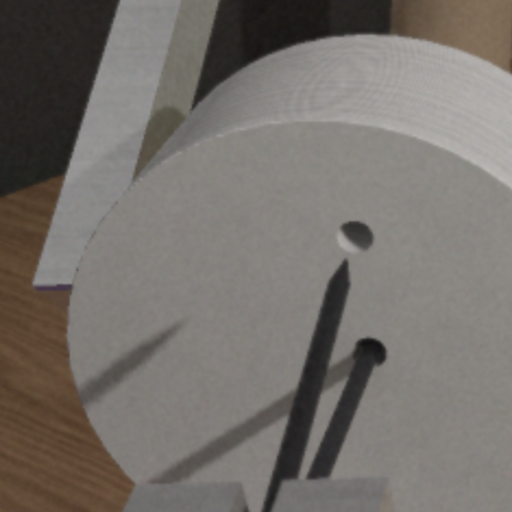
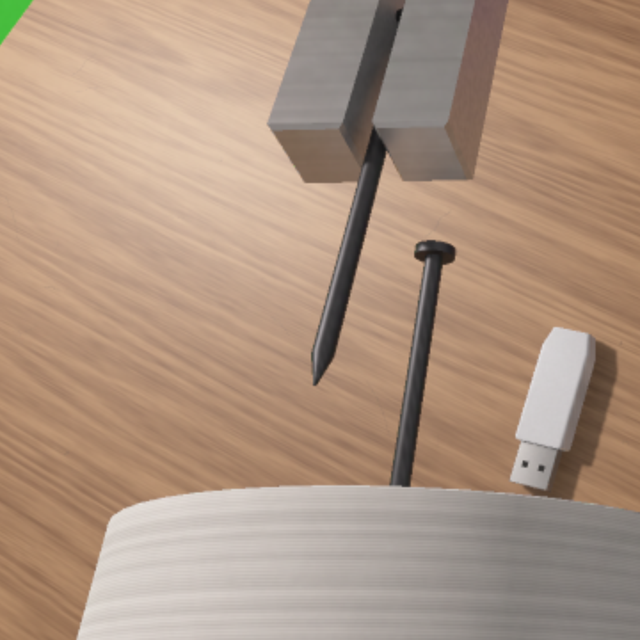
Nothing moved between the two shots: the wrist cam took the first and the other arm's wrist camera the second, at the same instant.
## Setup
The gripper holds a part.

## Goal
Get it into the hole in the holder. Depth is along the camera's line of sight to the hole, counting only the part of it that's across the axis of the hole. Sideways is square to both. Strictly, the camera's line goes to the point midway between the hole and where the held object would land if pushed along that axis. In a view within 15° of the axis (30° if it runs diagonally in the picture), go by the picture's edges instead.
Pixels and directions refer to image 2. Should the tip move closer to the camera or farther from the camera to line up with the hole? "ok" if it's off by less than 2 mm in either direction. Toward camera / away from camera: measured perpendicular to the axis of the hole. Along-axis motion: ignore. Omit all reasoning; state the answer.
Farther
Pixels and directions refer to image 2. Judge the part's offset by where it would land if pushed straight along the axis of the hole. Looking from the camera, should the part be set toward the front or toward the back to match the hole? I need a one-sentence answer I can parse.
It should be set toward the back.
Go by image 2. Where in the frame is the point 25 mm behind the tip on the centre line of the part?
(377, 149)
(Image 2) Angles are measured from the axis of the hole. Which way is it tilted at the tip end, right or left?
left
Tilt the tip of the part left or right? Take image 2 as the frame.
Right
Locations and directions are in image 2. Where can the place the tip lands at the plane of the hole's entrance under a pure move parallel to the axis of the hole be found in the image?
(290, 508)
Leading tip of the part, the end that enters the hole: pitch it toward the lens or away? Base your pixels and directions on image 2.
Away
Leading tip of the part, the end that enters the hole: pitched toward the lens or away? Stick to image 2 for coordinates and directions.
Toward the lens
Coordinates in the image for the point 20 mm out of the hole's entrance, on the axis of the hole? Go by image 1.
(284, 380)
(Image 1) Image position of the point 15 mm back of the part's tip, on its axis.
(303, 410)
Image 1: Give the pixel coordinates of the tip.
(346, 259)
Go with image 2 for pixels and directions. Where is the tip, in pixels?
(314, 385)
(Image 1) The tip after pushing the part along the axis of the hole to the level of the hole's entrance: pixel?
(375, 199)
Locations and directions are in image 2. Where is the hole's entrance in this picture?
(338, 517)
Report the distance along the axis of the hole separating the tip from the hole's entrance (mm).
9.5 mm
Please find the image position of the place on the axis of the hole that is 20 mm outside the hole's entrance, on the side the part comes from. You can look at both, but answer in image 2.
(380, 279)
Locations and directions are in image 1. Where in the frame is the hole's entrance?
(355, 237)
